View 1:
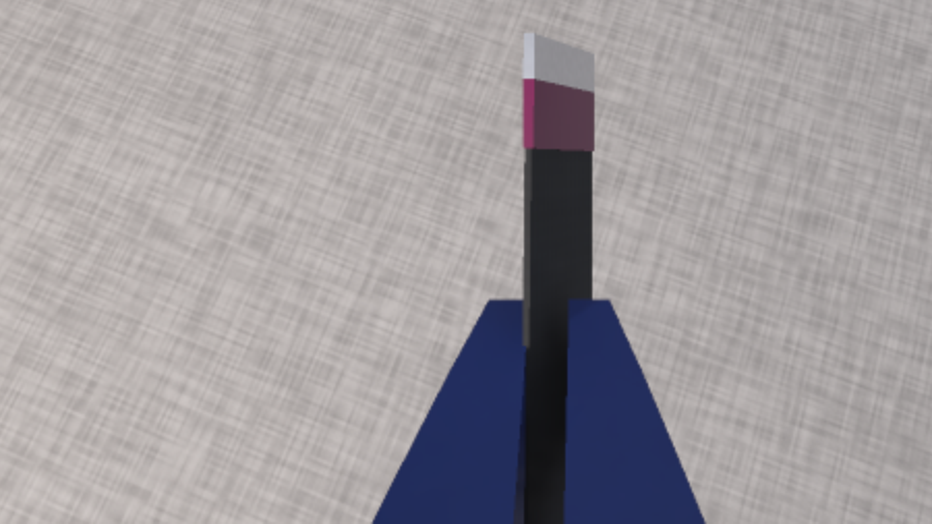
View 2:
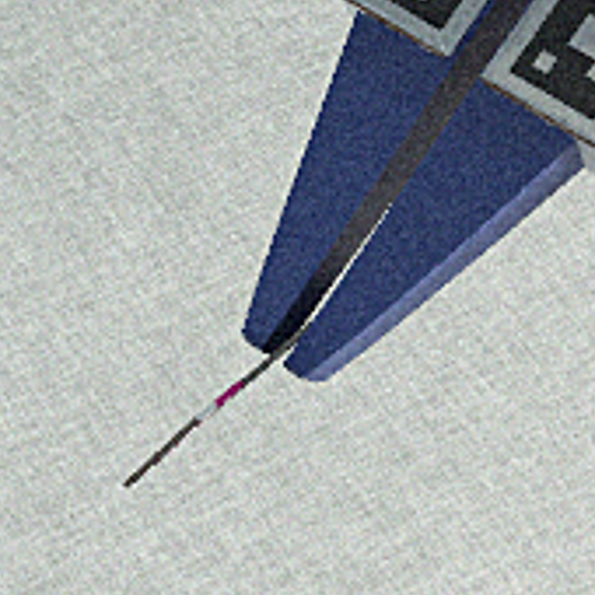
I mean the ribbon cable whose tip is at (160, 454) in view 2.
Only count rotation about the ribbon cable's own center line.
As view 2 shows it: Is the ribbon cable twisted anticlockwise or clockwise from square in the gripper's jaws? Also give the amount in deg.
Clockwise, 17 degrees
